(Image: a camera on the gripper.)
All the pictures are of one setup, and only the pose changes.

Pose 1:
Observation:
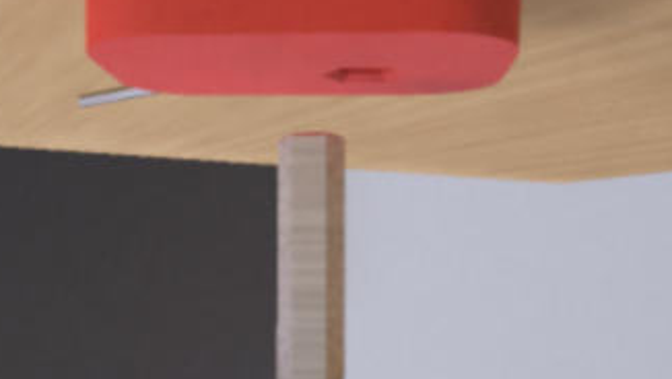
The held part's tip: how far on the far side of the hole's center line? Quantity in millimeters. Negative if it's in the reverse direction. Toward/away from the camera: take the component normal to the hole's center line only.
-2.7
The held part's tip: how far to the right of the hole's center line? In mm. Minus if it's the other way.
-7.6
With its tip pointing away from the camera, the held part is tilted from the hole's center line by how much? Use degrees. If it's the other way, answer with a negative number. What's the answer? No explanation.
1
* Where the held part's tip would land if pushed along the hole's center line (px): [312, 71]
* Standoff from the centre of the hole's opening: 9.4 mm

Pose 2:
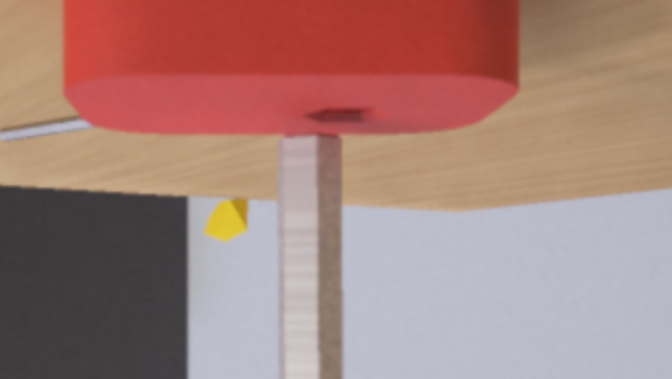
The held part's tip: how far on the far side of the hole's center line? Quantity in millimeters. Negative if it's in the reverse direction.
1.6
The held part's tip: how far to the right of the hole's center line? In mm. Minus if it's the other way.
-5.4
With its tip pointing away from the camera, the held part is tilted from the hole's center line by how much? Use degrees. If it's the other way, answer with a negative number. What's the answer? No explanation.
-2
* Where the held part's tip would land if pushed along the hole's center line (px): [309, 118]
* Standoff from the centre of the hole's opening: 2.6 mm

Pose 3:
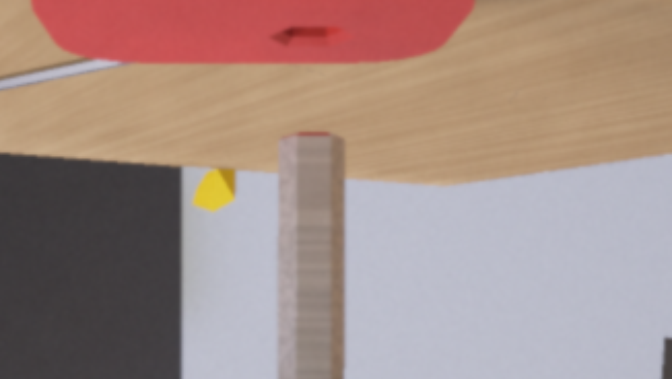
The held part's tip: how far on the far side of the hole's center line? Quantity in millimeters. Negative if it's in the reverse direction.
0.0
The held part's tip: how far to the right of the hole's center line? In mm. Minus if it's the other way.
0.0
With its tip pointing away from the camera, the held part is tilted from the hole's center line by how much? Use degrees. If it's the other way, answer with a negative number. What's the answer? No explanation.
0
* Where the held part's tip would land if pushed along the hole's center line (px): [311, 37]
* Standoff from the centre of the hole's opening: 14.5 mm

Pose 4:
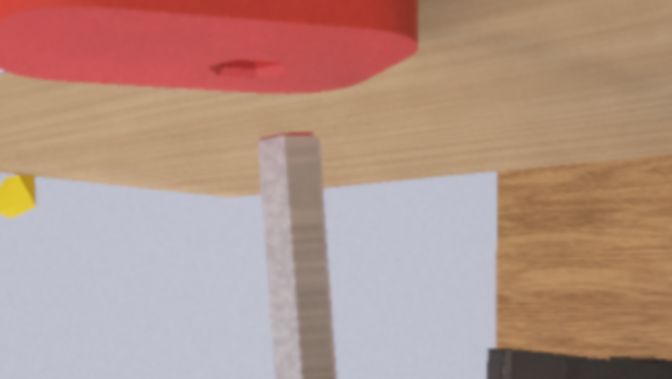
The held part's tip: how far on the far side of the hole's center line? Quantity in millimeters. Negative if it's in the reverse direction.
-4.6
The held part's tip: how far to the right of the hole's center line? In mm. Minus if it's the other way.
6.1
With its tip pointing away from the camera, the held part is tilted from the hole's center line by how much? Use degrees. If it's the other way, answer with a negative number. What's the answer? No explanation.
1
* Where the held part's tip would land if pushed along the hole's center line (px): [288, 61]
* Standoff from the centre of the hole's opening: 11.1 mm

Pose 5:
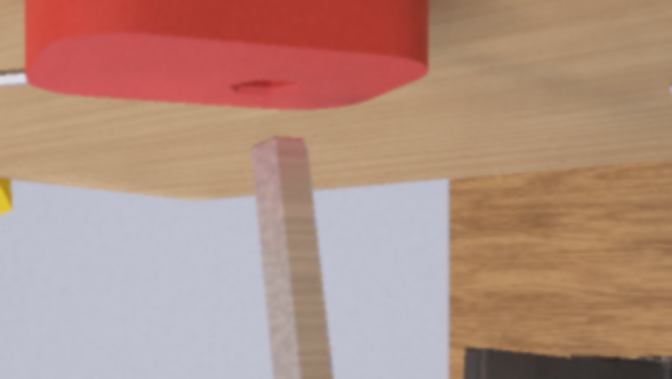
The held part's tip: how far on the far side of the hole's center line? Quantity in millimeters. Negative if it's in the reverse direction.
-5.4
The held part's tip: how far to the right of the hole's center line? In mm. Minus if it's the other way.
2.2
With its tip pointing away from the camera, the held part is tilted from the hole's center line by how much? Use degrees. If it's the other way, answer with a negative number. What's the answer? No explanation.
15
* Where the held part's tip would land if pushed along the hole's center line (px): [279, 80]
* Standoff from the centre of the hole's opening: 10.4 mm
